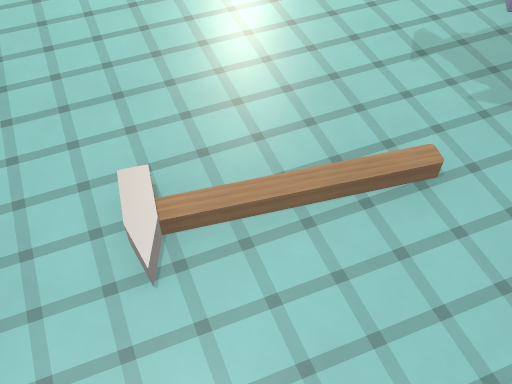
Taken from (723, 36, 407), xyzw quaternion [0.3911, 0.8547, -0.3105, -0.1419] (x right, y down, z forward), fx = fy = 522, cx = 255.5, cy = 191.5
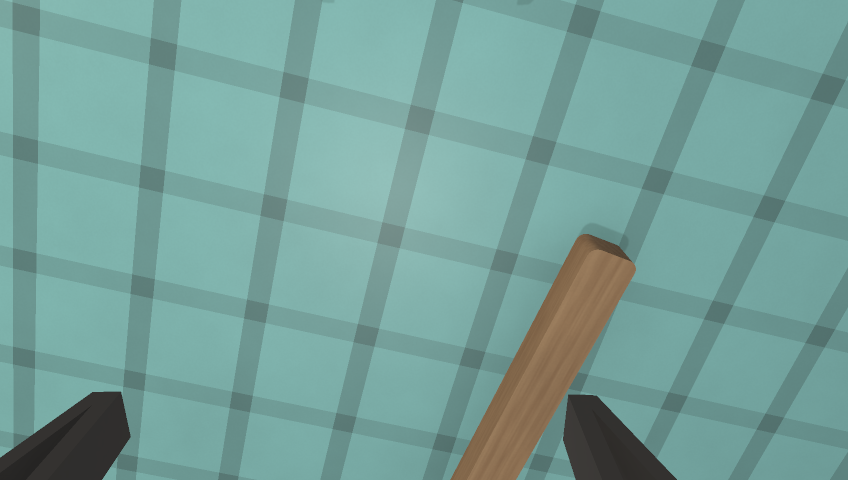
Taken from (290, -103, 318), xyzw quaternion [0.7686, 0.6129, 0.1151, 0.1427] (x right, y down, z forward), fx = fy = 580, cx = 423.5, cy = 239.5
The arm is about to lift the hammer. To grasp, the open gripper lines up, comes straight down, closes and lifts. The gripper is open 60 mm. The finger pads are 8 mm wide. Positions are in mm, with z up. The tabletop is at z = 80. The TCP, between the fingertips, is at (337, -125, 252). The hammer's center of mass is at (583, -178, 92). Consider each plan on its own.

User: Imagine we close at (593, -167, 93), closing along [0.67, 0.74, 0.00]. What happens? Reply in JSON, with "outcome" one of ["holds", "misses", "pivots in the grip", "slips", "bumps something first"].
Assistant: {"outcome": "holds"}

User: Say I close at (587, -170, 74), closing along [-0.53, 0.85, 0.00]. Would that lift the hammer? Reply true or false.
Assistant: false

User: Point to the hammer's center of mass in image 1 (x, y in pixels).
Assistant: (164, 210)

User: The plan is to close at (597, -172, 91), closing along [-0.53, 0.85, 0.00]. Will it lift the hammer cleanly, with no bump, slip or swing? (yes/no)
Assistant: yes

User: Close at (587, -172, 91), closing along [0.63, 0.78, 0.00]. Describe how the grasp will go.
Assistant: It's held firmly, and lifts cleanly.

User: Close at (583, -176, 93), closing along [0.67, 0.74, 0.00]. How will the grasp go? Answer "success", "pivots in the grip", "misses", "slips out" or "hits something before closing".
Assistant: success
